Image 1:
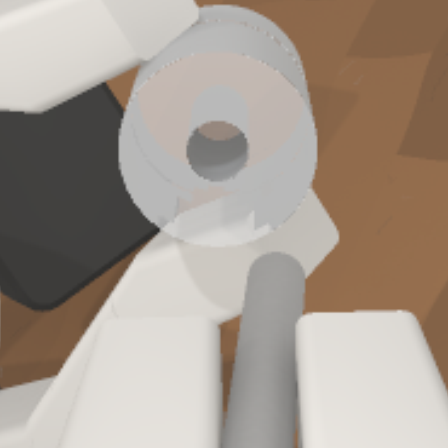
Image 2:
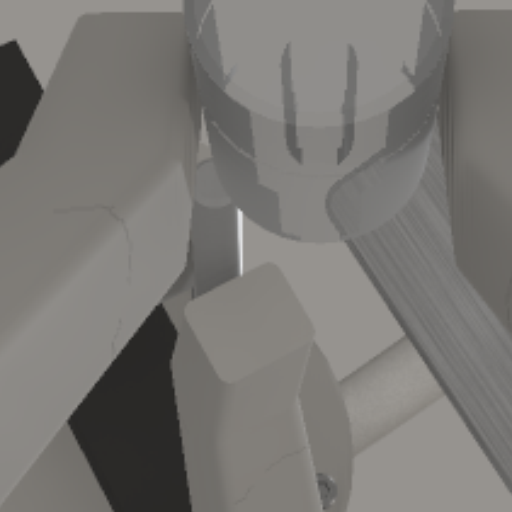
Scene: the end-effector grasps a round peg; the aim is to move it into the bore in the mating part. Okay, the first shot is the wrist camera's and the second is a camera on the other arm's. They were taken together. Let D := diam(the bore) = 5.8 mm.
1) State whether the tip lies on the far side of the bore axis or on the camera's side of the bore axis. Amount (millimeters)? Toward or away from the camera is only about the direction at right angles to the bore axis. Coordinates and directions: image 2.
1.2 mm to the far side

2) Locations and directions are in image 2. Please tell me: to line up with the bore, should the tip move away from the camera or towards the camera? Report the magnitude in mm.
1.2 mm towards

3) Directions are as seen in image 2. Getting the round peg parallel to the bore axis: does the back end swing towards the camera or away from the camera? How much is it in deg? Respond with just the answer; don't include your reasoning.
6° away

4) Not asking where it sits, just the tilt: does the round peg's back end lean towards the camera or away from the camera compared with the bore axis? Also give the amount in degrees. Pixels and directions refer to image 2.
6° towards

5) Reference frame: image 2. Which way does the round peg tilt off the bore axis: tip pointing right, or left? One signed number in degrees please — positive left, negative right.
-3

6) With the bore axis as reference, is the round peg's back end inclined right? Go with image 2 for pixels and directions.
No
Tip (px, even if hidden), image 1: (276, 276)
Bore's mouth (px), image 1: (217, 151)
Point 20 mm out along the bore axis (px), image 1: (214, 207)
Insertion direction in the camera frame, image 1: [0.03, -0.32, 0.95]
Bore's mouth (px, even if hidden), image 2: (319, 137)
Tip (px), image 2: (214, 180)
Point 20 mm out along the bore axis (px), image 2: (320, 203)
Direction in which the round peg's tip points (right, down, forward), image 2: [0.03, -0.48, -0.88]
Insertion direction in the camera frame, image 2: [-0.01, -0.39, -0.92]
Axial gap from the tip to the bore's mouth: 12.8 mm
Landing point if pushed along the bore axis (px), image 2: (205, 135)
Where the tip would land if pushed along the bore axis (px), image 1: (273, 235)

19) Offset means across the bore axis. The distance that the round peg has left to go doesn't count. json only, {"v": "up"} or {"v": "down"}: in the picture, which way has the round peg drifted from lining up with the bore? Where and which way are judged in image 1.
{"v": "down"}

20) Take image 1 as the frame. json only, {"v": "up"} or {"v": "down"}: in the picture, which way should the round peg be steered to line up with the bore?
{"v": "up"}
